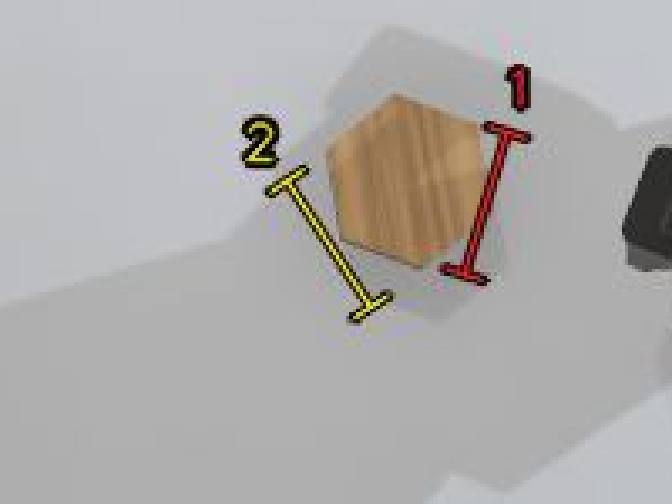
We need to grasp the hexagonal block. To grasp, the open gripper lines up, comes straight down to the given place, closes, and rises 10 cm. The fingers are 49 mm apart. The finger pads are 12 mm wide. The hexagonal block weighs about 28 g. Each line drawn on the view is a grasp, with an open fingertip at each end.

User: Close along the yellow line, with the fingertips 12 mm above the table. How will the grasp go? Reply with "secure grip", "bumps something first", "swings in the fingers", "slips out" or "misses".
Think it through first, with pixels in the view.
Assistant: Open fingertips: (287, 180) and (370, 307)
Way in: clear.
The fingers overlap it by 10 mm from their tips.
They meet a corner or a slope.
That's too steep for friction to hold.
Answer: slips out
